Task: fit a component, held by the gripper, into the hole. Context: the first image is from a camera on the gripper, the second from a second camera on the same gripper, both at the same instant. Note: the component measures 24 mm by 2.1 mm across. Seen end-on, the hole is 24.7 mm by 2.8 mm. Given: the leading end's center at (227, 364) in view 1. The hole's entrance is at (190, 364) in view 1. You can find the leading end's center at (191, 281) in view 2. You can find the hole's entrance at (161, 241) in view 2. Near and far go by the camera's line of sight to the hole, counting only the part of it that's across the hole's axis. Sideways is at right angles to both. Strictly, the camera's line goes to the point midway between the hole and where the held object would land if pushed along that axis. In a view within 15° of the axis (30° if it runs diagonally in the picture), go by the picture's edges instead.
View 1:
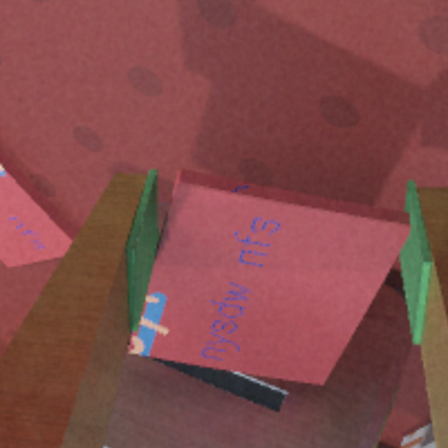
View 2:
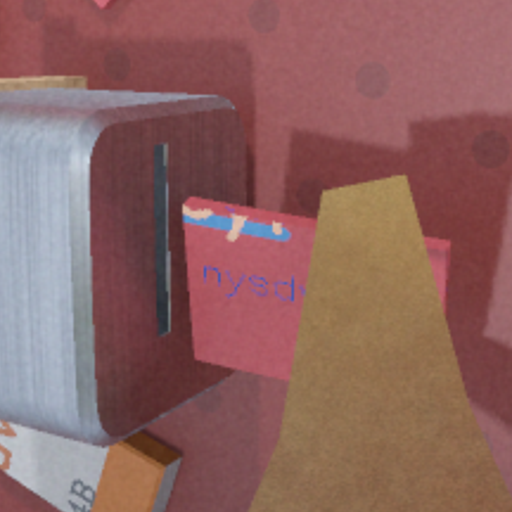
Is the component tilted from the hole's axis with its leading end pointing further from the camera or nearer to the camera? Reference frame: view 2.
nearer
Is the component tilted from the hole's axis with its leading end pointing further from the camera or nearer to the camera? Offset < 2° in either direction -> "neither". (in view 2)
nearer
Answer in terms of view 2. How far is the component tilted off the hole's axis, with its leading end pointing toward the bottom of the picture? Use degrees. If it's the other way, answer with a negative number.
-5
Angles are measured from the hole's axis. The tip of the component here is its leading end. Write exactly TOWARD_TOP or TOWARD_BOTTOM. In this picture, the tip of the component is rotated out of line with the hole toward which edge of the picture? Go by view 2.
TOWARD_TOP
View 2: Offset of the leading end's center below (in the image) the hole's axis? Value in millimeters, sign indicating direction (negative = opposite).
4.5
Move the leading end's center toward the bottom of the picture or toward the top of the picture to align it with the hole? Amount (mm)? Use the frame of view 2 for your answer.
up, 4.5 mm
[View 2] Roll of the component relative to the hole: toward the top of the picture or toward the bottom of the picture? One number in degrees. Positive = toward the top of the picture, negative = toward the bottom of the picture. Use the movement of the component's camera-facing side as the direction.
-20
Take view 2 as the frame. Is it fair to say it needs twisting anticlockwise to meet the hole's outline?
No
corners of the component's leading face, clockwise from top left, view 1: (130, 338), (322, 371), (322, 385), (128, 353)
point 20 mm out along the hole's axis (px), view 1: (197, 280)
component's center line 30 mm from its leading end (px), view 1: (292, 211)
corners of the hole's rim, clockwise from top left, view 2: (154, 146), (166, 144), (170, 331), (158, 336)
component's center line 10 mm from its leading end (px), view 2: (266, 297)
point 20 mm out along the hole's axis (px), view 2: (306, 257)
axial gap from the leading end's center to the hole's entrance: 4.3 mm
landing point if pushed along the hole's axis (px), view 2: (162, 277)
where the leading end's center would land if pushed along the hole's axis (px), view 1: (224, 379)
